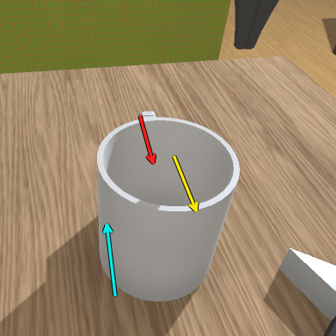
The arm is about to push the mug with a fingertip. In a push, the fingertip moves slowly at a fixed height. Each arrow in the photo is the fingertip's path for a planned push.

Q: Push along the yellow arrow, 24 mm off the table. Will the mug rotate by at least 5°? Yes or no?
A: Yes
